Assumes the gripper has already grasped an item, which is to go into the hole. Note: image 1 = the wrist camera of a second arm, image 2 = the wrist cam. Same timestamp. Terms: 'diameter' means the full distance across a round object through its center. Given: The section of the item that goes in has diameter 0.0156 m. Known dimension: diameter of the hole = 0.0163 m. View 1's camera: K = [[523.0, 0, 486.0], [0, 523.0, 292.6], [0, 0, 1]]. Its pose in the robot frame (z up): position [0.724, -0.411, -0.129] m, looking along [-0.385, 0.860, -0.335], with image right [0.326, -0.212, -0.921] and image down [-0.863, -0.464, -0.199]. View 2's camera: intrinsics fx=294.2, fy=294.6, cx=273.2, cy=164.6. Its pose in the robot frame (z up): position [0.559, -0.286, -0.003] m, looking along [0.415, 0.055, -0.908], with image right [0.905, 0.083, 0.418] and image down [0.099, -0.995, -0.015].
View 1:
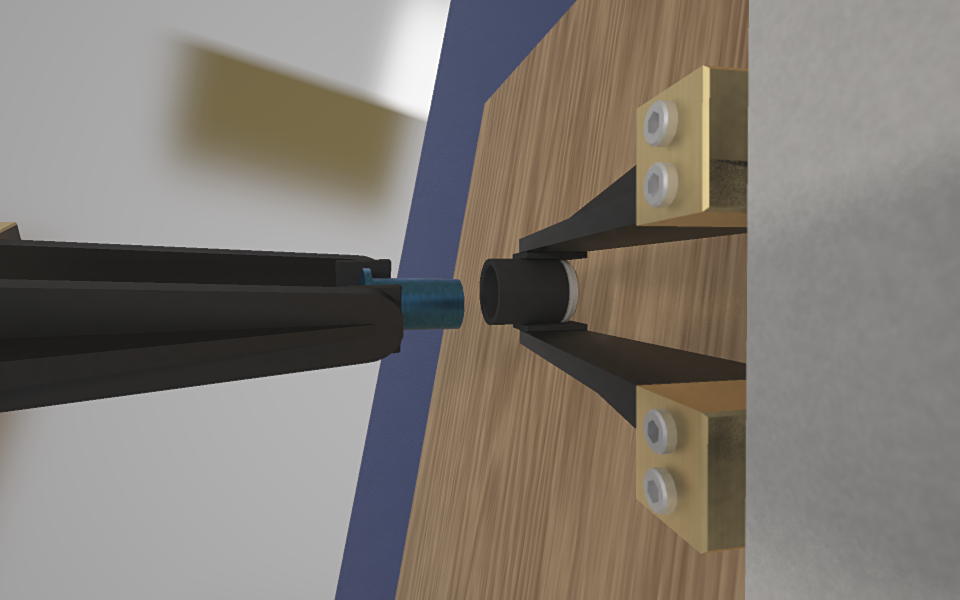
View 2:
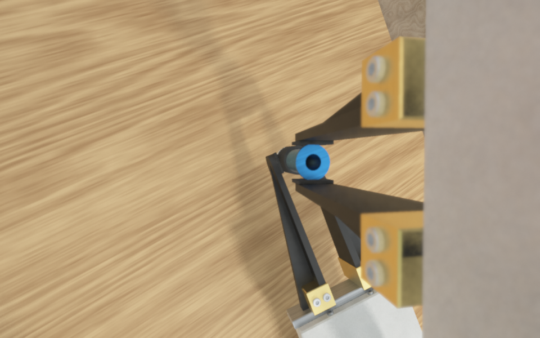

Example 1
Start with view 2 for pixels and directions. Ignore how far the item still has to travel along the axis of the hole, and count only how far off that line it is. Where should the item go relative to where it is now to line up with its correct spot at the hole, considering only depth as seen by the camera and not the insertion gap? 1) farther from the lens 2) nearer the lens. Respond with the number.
1

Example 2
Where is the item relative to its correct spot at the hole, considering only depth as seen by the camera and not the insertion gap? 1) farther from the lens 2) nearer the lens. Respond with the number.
2

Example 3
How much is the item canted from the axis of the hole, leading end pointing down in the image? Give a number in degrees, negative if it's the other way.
-0.5

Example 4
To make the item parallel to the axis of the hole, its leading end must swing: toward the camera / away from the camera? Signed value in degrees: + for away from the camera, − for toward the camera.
1.3

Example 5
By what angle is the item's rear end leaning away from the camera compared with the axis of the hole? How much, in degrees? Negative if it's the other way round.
1.3
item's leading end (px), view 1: [457, 304]
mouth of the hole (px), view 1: [489, 292]
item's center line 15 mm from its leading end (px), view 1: [409, 304]
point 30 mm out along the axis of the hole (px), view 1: [393, 293]
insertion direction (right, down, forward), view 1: [0.95, -0.02, 0.31]
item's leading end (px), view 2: [297, 160]
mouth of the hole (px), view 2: [298, 160]
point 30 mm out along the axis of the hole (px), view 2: [313, 161]
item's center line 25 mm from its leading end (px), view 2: [310, 162]
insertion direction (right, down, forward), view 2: [-0.22, -0.03, 0.98]
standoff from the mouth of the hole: 10.0 mm
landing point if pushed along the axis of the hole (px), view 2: [293, 160]
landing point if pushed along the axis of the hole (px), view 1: [488, 303]

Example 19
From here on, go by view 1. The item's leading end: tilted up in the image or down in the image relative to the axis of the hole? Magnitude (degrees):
down, 1.0°
